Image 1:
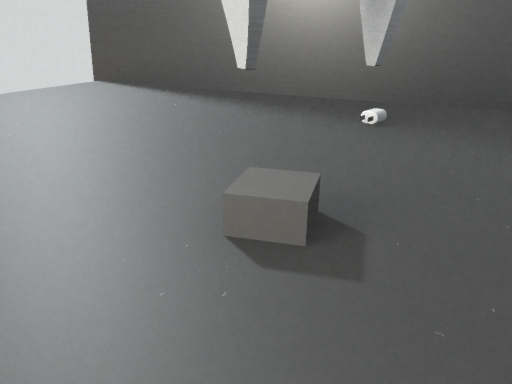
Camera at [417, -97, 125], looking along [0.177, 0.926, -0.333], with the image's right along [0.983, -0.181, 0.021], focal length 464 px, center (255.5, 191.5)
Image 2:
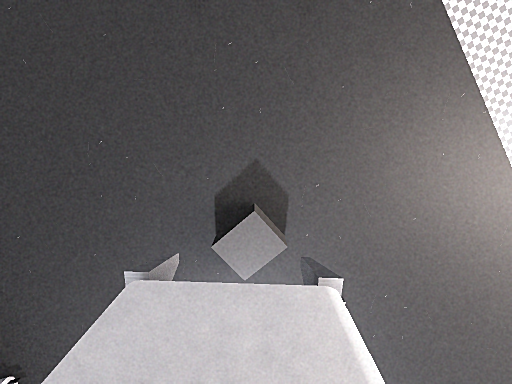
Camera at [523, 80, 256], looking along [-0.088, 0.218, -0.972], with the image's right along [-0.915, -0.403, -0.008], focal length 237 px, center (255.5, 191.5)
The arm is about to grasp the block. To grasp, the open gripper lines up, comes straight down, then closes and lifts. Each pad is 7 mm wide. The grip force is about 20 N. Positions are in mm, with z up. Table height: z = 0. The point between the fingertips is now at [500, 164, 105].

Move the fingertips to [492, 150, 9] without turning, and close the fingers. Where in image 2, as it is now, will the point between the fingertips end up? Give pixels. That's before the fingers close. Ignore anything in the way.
[257, 206]

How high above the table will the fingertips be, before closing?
9 mm

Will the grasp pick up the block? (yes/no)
no

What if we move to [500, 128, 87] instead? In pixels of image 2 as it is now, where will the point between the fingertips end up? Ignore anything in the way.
[260, 207]

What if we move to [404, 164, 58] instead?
[338, 271]

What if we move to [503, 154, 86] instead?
[242, 235]

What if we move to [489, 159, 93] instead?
[256, 251]

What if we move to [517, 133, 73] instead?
[237, 199]

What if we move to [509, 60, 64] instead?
[283, 117]

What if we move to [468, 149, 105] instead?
[289, 258]

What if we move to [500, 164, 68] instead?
[243, 237]
